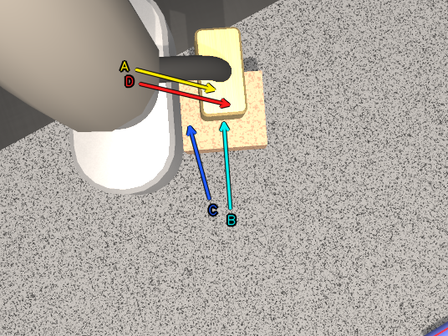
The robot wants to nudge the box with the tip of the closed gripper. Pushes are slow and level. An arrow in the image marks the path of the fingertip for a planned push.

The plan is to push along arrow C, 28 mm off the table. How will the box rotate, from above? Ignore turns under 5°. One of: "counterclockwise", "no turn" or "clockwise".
clockwise
